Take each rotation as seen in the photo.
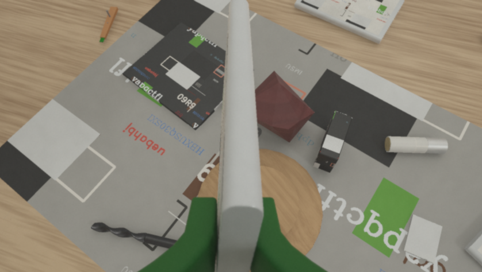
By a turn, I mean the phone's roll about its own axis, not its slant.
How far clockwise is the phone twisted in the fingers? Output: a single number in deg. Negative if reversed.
4
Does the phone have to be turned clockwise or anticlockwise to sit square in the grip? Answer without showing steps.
anticlockwise
